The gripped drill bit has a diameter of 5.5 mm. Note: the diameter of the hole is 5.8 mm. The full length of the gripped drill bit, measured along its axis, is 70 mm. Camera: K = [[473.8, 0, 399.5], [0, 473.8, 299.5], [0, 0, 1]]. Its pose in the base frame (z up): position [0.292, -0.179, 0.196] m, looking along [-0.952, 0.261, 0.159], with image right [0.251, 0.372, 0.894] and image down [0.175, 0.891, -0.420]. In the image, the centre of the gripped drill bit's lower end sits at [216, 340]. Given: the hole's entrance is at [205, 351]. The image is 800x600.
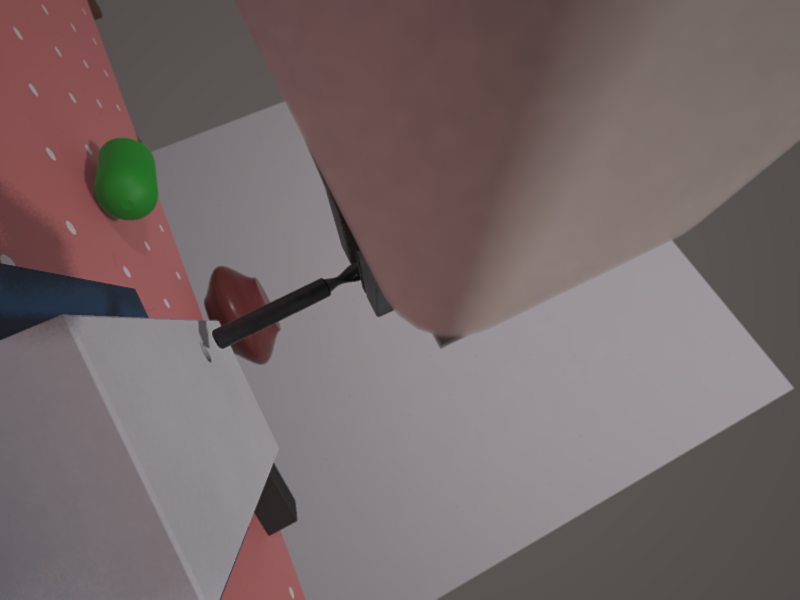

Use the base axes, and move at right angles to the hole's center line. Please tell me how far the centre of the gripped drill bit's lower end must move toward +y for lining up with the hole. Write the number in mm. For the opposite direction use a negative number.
+1
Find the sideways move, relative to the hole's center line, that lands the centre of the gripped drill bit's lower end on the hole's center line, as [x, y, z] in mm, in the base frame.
[2.2, 1.0, 0.0]
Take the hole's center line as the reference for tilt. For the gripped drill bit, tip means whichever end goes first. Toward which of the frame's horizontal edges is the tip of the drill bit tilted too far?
Toward the bottom edge
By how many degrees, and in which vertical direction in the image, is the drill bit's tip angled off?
2° down
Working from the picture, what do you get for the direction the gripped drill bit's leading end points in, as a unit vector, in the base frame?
[0.07, 0.02, -1.00]
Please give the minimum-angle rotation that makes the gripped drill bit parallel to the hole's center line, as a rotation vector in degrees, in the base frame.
[-1, 4, 0]
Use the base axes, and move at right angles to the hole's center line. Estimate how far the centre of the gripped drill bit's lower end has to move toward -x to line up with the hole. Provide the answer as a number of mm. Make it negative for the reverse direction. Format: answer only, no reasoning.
-2
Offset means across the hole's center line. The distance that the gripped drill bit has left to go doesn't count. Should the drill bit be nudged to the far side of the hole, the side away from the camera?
No
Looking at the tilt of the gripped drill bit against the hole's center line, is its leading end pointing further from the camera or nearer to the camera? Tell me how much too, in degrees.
nearer, 3°
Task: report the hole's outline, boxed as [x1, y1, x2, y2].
[200, 340, 211, 362]
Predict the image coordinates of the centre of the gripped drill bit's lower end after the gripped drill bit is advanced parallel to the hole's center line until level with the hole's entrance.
[205, 345]
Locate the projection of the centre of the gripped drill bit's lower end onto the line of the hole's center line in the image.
[216, 346]
